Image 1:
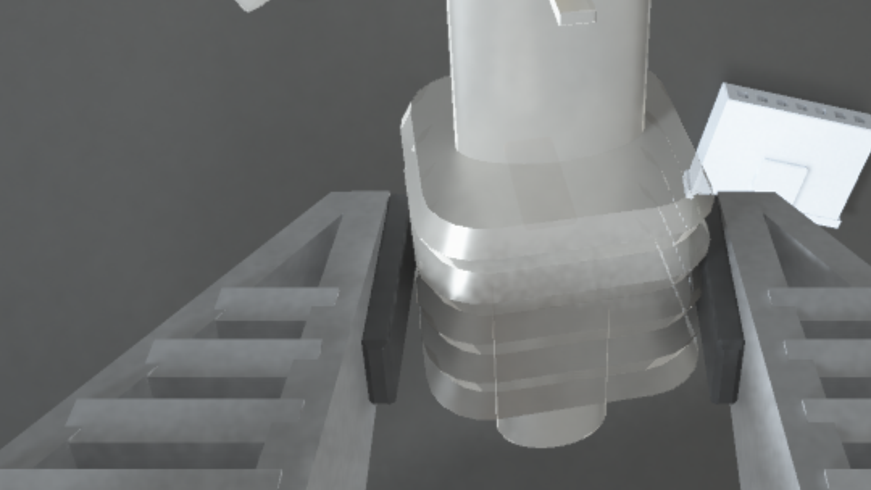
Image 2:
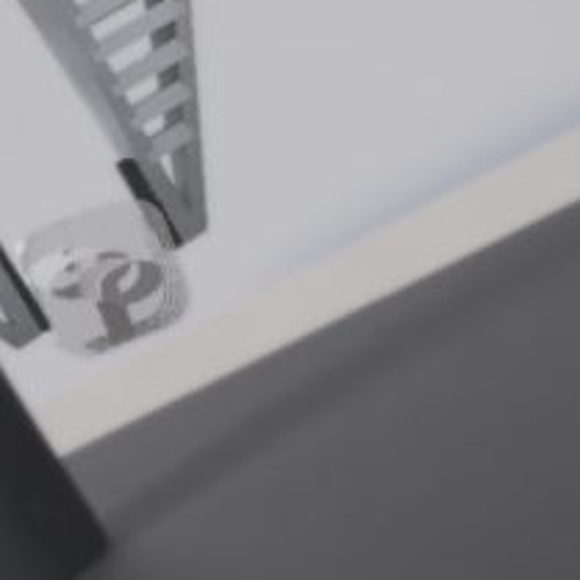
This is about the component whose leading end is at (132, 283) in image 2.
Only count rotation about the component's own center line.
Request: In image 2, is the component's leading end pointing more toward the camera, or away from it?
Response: Toward

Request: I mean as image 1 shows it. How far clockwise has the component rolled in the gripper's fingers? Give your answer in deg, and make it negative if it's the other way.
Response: -11

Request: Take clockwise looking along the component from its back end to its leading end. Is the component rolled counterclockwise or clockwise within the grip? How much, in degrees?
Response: Counterclockwise, 11 degrees

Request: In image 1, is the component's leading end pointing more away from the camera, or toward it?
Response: Away

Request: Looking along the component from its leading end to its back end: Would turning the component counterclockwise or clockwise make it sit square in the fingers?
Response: Counterclockwise
